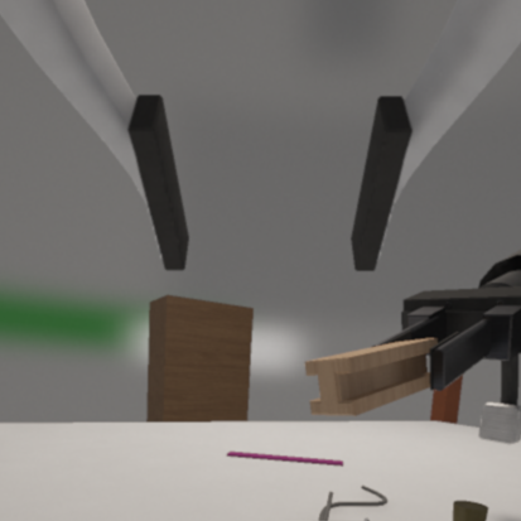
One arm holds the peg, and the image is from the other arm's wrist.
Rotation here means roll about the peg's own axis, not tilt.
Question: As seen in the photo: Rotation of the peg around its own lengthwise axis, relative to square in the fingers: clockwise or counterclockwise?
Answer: counterclockwise
